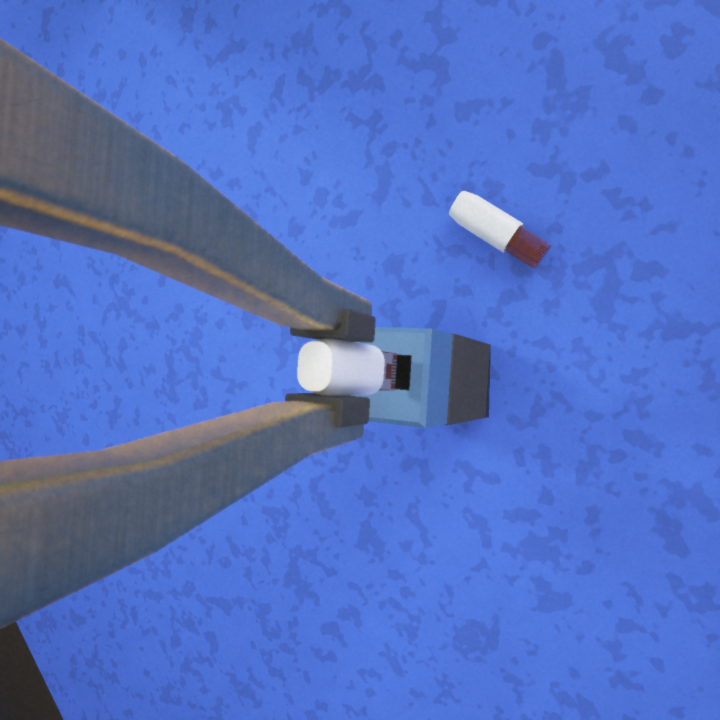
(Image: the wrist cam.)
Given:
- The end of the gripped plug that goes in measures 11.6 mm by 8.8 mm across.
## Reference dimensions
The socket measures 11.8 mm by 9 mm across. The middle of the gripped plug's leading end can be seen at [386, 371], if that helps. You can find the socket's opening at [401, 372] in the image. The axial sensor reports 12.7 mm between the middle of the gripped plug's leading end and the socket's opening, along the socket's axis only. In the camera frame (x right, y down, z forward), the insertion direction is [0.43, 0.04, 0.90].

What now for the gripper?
It's lined up and straight, so push it straight in.
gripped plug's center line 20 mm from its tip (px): [359, 369]
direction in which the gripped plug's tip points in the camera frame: [0.43, 0.04, 0.90]
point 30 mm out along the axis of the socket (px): [363, 369]
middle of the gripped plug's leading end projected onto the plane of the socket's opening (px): [401, 372]
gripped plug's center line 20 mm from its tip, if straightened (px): [359, 369]
